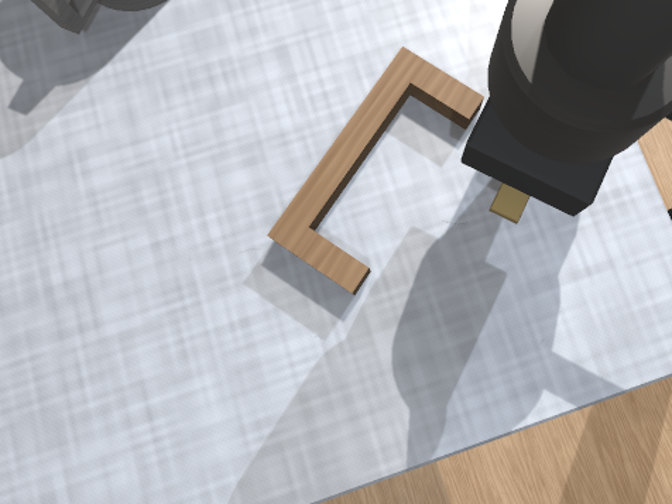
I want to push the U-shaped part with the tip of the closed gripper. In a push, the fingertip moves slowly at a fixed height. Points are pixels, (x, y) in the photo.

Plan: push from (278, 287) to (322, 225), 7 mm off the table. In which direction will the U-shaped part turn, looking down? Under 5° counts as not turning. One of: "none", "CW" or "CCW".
none
